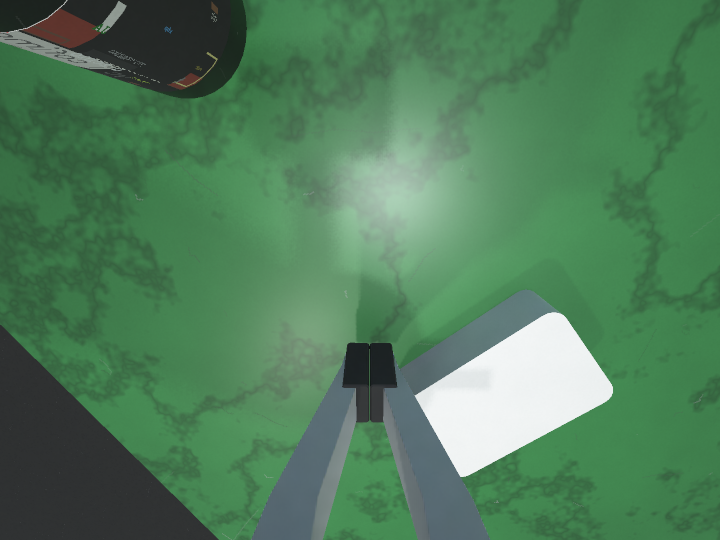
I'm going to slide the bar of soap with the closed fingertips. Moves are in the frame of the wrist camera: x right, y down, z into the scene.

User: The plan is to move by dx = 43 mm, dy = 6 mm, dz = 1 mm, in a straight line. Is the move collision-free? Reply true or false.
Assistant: false

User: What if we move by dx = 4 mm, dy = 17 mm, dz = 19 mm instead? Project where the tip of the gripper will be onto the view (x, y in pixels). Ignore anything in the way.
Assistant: (376, 382)

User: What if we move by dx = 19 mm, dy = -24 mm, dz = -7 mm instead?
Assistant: (413, 308)

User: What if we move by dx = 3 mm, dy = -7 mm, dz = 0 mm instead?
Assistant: (376, 342)
